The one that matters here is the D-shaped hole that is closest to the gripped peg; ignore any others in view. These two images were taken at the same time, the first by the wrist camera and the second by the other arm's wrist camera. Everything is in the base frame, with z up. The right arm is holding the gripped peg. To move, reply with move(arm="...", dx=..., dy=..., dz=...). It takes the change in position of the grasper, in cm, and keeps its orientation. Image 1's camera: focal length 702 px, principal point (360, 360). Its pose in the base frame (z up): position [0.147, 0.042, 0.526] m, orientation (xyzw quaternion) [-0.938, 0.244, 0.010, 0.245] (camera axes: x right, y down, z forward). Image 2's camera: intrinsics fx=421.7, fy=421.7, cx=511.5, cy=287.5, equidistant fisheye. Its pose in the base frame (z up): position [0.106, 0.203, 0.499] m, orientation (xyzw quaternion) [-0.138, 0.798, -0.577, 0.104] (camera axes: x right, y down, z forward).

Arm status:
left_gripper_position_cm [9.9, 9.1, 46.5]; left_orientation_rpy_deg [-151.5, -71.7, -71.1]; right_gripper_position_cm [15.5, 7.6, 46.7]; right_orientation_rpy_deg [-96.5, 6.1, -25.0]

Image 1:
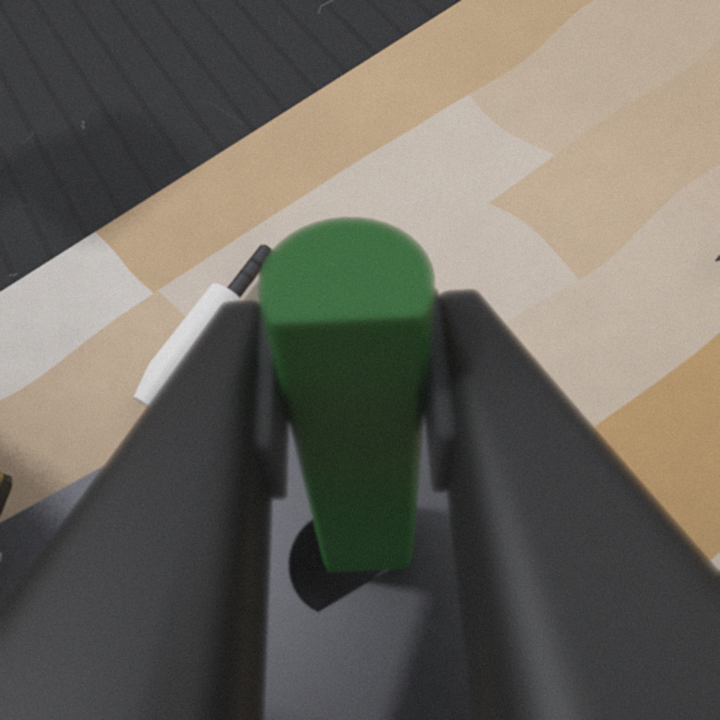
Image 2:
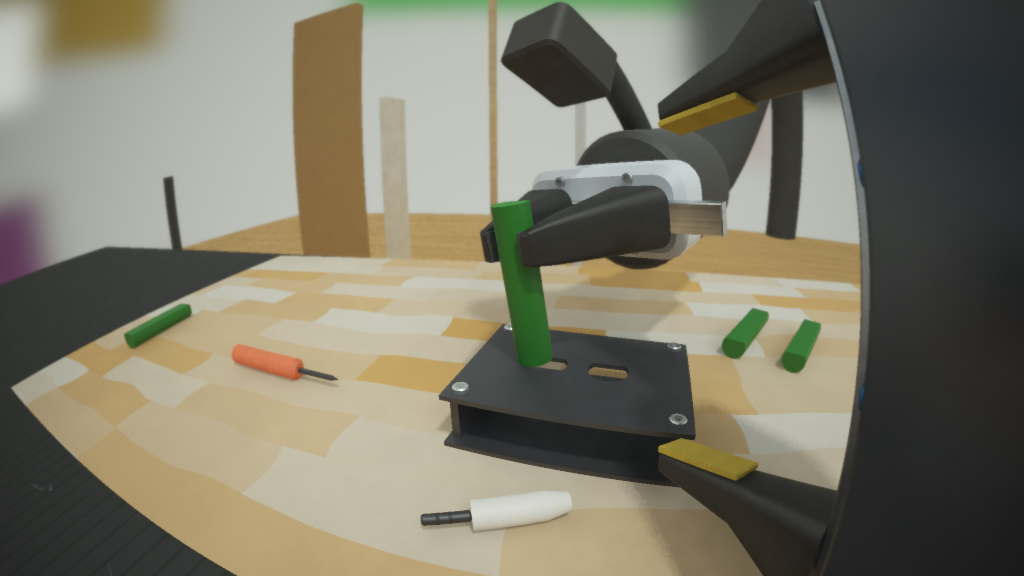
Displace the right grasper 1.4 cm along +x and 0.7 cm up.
move(arm="right", dx=1.4, dy=0.0, dz=0.7)
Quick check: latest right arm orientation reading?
[-96.5, 6.1, -25.0]
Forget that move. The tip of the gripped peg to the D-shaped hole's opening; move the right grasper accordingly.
move(arm="right", dx=-0.5, dy=0.0, dz=-0.1)
